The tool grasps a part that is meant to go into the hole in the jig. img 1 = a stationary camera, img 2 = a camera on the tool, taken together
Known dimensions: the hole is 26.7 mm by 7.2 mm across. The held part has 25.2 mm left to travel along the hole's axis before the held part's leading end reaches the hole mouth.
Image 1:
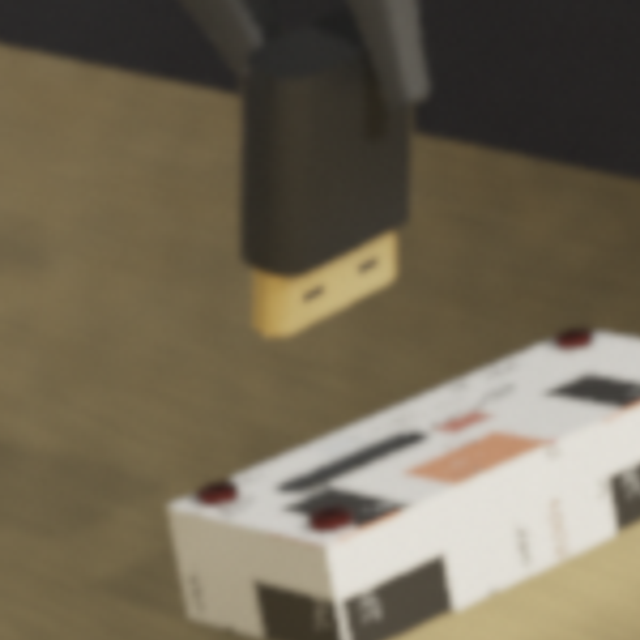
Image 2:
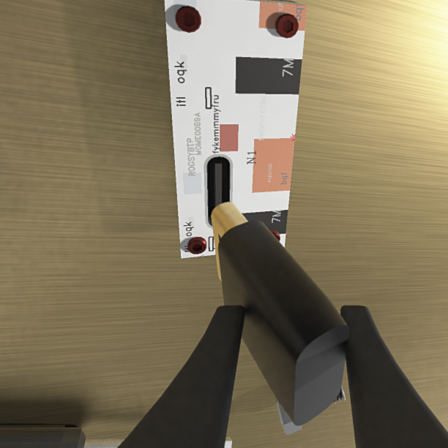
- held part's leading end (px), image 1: (324, 300)
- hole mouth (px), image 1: (353, 462)
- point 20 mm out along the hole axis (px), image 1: (329, 334)
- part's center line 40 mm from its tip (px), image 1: (329, 56)
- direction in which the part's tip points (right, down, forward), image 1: [-0.01, 0.86, 0.50]
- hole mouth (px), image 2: (218, 193)
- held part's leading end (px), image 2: (226, 242)
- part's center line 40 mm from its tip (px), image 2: (313, 367)
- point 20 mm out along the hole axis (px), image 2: (224, 230)
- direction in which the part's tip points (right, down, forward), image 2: [-0.55, -0.44, 0.71]
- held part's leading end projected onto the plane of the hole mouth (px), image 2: (218, 193)
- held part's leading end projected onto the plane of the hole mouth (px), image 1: (353, 462)
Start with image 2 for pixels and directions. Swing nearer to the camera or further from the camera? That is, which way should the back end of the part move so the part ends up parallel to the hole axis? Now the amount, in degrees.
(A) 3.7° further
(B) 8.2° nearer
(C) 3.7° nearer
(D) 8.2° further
C
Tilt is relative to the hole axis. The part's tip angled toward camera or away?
toward
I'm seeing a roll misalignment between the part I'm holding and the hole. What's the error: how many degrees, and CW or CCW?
5.1° CCW
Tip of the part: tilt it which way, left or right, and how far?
17.9° to the right
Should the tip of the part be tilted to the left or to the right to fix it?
The tip should be tilted to the right.
